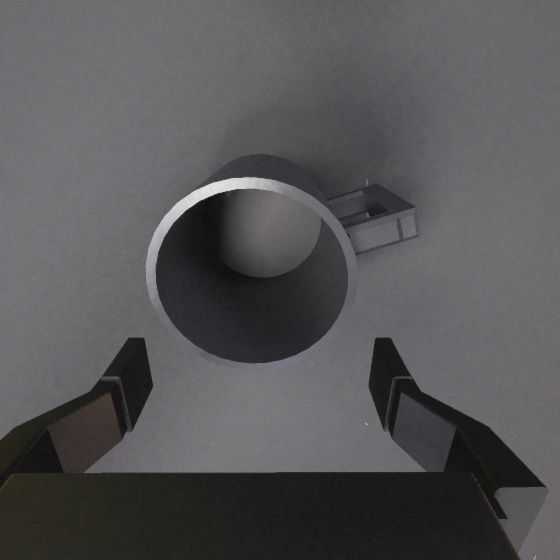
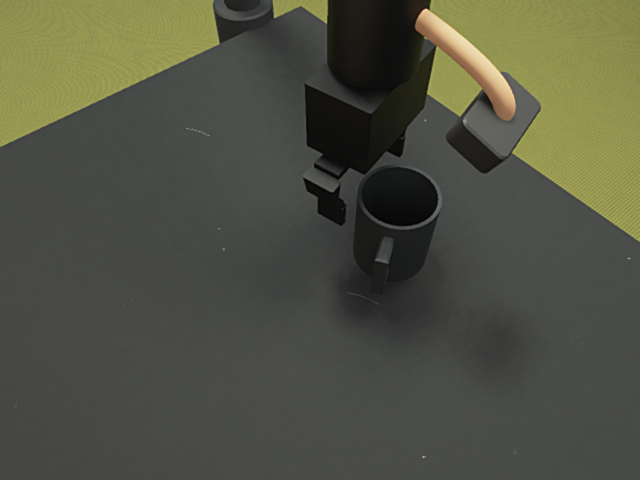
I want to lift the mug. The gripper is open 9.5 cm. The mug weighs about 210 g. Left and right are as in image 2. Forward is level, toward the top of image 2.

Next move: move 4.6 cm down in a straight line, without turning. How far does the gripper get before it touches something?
All the way
